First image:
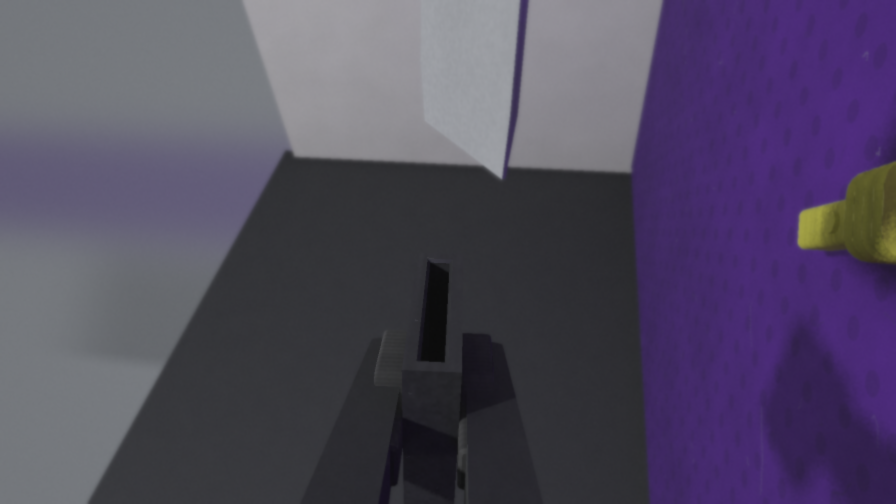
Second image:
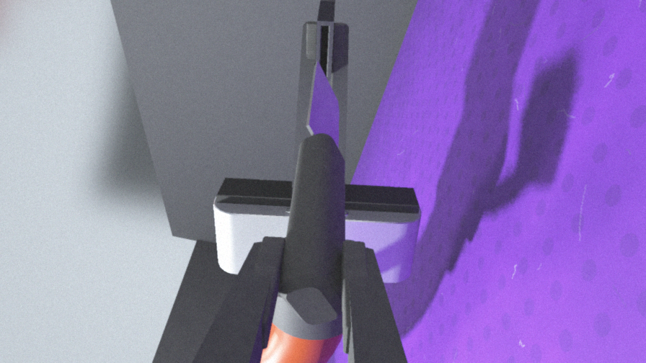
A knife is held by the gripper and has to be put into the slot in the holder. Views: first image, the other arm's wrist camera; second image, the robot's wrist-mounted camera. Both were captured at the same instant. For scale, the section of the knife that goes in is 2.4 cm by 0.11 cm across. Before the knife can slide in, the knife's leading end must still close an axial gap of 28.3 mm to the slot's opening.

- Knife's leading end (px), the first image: (460, 146)
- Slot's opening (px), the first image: (436, 304)
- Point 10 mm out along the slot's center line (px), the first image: (438, 251)
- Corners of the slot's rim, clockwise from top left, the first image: (430, 260), (449, 260), (445, 359), (420, 358)
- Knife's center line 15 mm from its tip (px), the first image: (466, 27)
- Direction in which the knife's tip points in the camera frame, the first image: [-0.03, 0.85, 0.52]
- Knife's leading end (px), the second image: (327, 81)
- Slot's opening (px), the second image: (324, 52)
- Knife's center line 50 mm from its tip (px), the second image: (323, 137)
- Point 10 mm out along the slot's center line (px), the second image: (323, 59)
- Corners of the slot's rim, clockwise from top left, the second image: (321, 26), (328, 26), (326, 76), (319, 76)
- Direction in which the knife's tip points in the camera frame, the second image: [0.04, -0.61, 0.79]
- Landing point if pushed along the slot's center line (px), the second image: (329, 58)
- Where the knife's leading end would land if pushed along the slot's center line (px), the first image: (453, 317)
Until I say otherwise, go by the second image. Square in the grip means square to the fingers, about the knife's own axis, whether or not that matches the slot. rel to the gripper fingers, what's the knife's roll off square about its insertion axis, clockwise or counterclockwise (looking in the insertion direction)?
counterclockwise
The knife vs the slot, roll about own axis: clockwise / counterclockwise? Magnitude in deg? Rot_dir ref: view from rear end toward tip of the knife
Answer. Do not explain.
Counterclockwise, 28°
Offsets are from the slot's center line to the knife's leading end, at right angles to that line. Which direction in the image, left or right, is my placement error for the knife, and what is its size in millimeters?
Right, 2.9 mm
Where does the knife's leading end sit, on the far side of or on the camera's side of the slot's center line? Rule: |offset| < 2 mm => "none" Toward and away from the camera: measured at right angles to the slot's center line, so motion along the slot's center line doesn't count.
Far side
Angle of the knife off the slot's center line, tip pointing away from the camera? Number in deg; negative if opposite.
0
